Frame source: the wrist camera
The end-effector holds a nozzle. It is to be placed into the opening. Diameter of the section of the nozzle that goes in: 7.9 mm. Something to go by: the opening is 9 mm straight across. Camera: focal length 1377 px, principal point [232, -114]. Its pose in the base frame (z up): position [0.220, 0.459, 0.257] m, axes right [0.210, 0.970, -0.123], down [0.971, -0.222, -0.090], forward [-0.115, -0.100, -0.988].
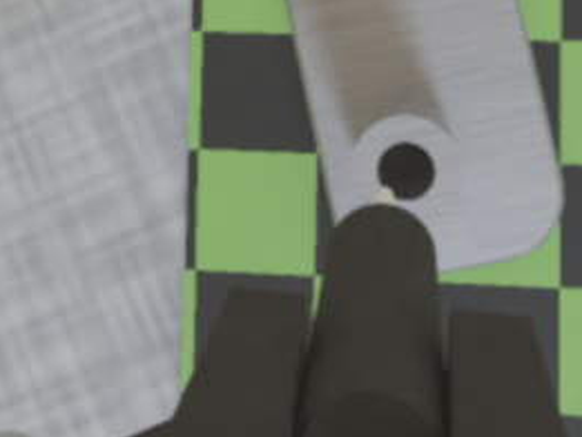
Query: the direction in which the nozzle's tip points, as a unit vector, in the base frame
[-0.13, 0.03, -0.99]

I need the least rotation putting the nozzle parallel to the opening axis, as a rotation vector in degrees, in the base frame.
[-2, -7, 0]

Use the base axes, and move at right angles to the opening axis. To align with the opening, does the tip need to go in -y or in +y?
+y

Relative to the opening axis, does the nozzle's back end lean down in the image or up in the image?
Down

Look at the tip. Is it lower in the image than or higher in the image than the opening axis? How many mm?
Lower, 1.0 mm

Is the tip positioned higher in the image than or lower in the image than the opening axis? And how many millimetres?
Lower, 1.0 mm

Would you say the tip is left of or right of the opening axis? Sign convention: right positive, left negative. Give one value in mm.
-2.9

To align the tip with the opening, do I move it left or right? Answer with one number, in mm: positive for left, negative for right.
-2.9

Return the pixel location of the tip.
[385, 192]

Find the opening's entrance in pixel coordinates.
[406, 171]

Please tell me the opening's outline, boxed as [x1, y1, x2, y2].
[376, 142, 435, 200]

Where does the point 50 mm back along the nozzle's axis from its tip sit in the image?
[377, 316]

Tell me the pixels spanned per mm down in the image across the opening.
6.6

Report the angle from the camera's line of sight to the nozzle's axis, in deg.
15 degrees

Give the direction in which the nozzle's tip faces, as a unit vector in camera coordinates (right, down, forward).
[0.13, -0.04, 0.99]

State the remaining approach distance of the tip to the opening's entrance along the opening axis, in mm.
Unclear from nearly end-on: roughly 8 to 31 mm. A side view would help.

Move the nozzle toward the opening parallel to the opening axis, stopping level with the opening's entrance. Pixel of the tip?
[387, 177]

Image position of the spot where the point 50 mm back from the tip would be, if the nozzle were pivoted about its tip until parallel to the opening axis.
[379, 253]
